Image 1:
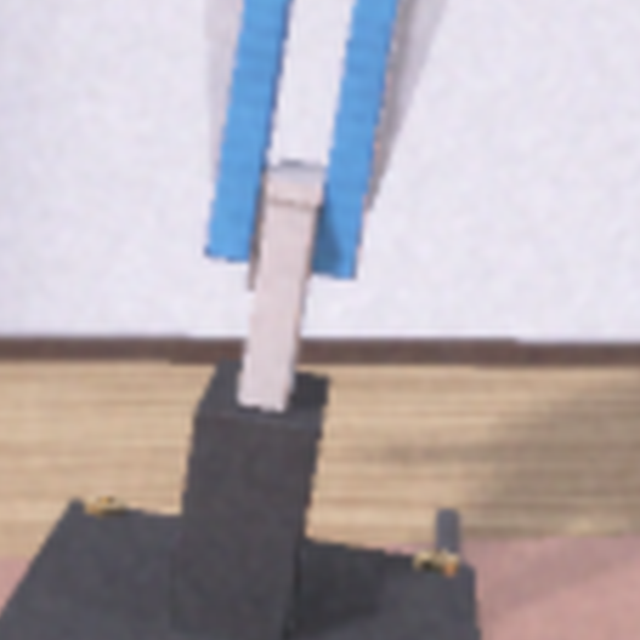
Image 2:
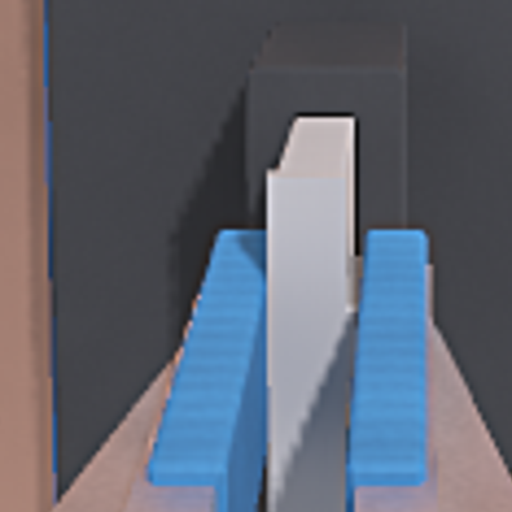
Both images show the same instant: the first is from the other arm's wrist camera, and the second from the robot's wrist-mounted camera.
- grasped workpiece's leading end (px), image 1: [267, 389]
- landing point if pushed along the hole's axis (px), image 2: [325, 259]
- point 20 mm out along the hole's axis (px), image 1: [293, 221]
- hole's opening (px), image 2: [325, 259]
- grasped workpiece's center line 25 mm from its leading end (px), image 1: [300, 176]
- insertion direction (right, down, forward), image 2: [0.00, -0.10, 0.99]
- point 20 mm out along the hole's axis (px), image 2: [311, 332]
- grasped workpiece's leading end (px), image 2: [325, 259]
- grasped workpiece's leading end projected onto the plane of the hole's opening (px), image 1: [267, 390]
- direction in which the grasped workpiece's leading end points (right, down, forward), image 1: [-0.15, 0.94, 0.31]
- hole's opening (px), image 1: [267, 390]
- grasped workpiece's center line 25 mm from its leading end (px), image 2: [307, 355]
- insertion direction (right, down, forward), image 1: [-0.15, 0.94, 0.31]

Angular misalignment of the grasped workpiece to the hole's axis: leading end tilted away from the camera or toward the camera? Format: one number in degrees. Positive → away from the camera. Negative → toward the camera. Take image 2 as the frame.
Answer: 0.0
